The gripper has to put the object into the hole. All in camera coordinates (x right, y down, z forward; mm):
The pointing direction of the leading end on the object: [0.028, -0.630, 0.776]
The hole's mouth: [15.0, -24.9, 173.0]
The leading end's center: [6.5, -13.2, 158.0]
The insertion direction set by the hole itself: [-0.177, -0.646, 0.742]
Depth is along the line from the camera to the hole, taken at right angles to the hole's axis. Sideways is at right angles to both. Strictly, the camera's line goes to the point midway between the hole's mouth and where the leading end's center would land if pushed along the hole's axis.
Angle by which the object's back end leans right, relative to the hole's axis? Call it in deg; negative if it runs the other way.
-10
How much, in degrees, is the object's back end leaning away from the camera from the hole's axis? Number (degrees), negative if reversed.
-6
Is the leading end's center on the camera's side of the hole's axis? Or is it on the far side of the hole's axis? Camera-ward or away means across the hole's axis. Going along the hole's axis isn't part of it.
Camera's side
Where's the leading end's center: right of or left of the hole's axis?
Left
